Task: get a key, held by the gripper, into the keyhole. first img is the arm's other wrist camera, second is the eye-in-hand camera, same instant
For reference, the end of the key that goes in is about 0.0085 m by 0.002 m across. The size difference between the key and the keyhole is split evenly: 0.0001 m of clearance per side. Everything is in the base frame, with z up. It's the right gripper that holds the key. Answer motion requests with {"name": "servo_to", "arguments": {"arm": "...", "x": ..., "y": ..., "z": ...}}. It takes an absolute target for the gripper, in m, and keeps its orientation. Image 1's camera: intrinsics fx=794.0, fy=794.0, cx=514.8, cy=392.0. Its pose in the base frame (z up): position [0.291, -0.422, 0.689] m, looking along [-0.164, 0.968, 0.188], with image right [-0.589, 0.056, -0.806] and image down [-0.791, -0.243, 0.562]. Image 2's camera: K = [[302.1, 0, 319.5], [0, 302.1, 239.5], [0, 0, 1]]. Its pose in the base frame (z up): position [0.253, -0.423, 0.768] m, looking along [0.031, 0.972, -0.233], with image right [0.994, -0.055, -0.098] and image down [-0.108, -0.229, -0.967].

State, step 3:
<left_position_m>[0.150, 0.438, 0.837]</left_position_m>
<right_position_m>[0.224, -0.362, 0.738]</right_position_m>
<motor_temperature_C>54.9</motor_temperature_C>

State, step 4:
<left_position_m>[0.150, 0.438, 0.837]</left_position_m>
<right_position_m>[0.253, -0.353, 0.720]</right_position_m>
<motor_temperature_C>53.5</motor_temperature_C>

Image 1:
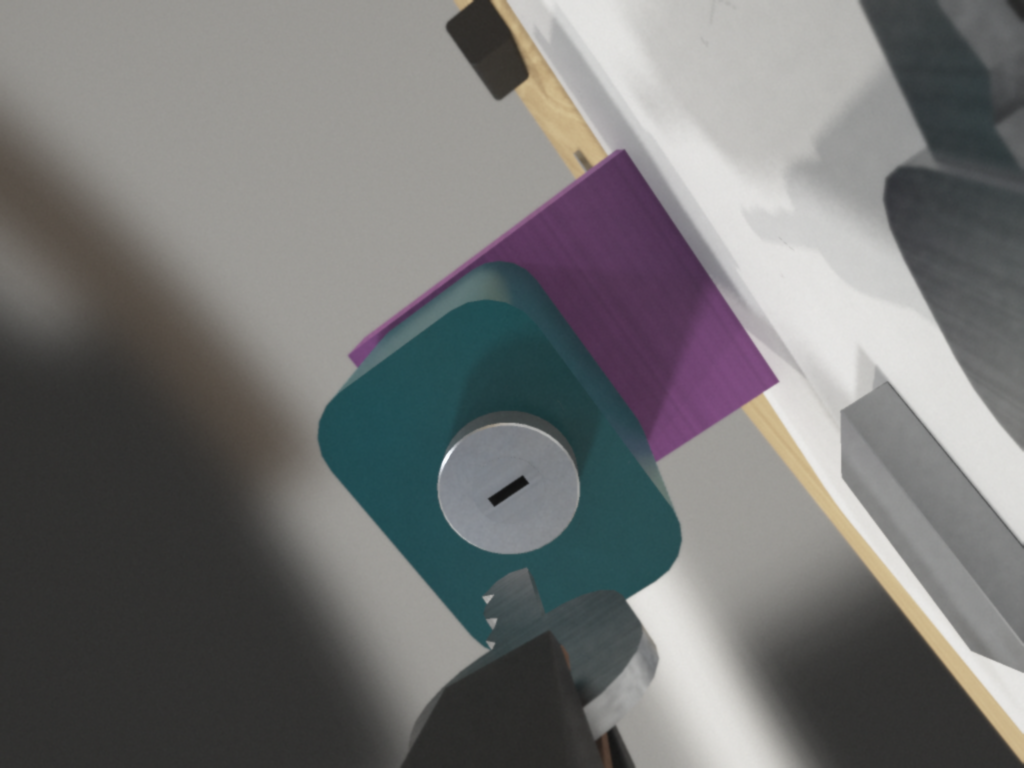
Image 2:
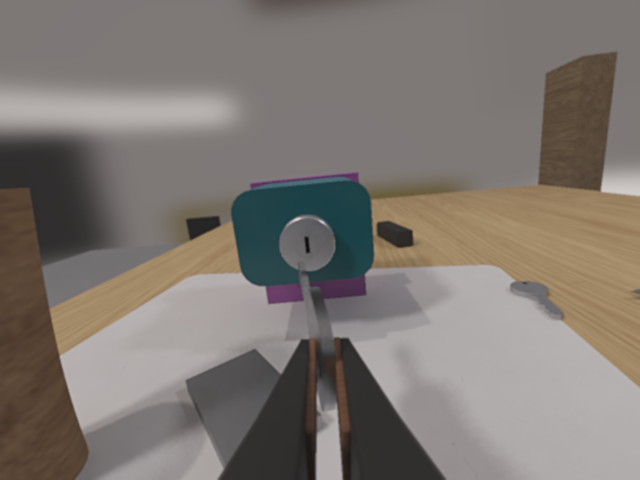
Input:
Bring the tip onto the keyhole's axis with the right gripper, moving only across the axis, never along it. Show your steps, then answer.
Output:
Now at [0.253, -0.353, 0.720]
Move by [0.001, 0.000, 0.000]
x: 0.253 + 0.001 = 0.254
y: -0.353 + 0.000 = -0.353
z: 0.720 + 0.000 = 0.720
=> {"name": "servo_to", "arguments": {"arm": "right", "x": 0.254, "y": -0.353, "z": 0.720}}
